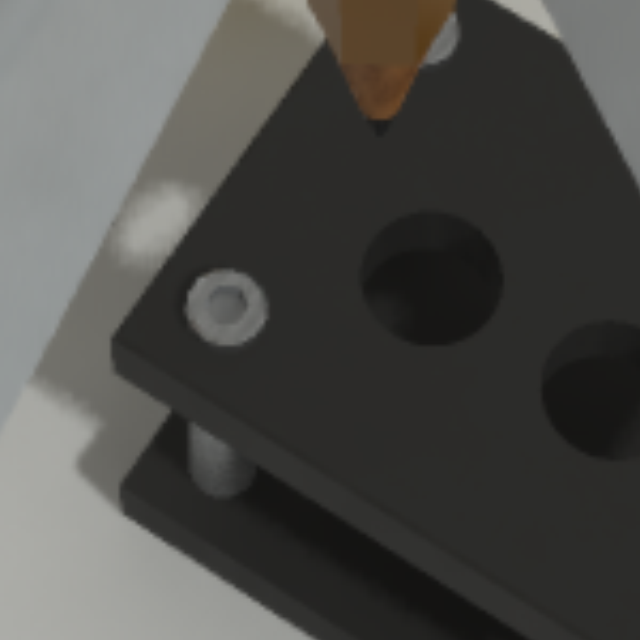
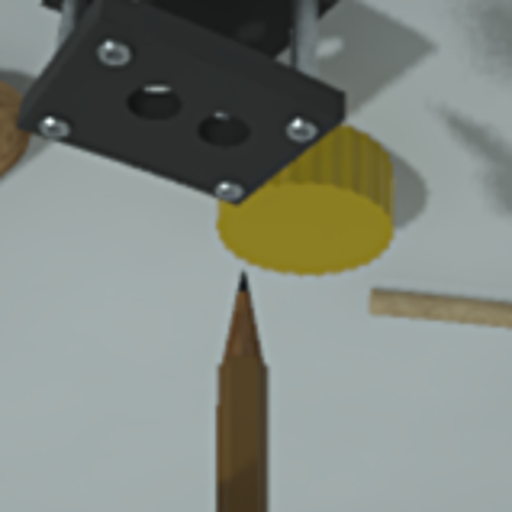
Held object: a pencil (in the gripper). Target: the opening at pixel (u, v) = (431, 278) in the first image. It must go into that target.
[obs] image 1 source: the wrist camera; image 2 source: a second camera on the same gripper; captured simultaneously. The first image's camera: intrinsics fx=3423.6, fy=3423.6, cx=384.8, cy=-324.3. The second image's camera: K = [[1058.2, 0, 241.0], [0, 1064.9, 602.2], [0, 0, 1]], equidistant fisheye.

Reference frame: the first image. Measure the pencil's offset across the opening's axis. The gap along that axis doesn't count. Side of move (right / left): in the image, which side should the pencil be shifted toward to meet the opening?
Right
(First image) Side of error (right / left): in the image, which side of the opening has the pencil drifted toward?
Left
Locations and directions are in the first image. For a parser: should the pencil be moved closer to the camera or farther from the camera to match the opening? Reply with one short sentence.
It should be moved farther from the camera.
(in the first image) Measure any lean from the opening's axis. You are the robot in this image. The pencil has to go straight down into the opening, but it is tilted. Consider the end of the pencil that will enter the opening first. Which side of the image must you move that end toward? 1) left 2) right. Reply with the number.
1
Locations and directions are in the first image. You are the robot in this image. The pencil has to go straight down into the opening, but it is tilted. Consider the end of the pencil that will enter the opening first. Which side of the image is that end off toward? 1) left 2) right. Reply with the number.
2
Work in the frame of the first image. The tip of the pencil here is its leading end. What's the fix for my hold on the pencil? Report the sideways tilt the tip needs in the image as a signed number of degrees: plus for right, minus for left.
-2°
